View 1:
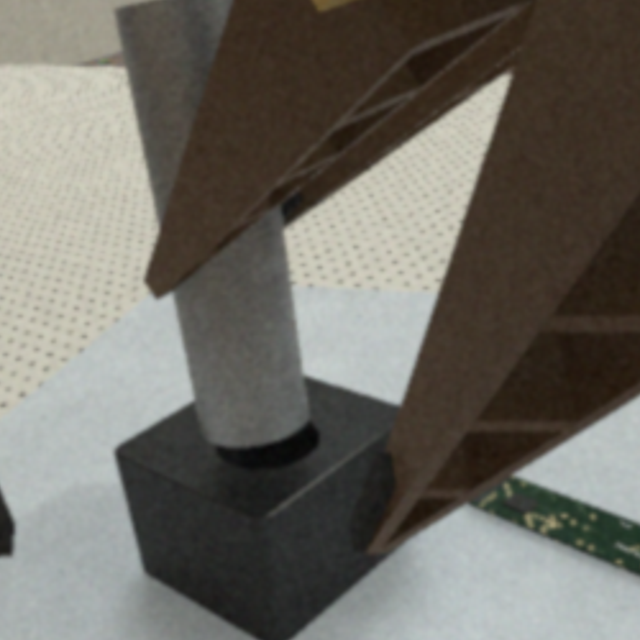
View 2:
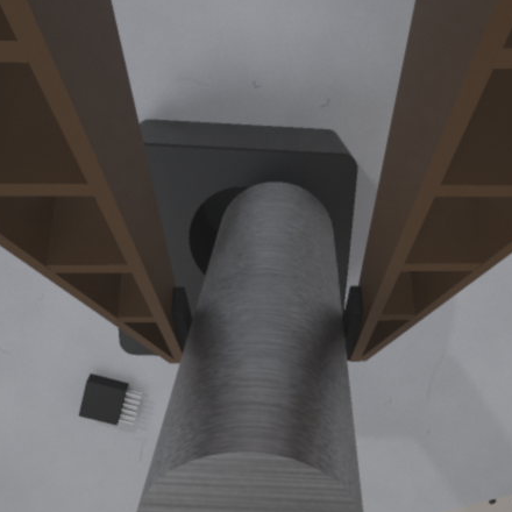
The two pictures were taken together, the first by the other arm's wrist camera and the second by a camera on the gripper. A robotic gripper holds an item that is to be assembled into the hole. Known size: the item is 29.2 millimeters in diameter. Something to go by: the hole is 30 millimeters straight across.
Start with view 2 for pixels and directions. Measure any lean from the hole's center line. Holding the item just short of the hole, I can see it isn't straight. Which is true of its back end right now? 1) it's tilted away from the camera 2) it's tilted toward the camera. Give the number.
1

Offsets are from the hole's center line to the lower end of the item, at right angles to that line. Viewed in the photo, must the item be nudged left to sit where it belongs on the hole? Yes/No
Yes

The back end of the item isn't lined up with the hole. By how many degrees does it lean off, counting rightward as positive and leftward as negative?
-3°

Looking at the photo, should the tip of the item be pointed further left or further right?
It should be pointed further left.

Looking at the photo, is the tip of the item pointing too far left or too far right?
It's pointing too far right.

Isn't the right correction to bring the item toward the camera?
No

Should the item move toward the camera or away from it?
away

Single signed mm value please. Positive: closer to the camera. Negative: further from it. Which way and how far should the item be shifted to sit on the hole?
-5.0
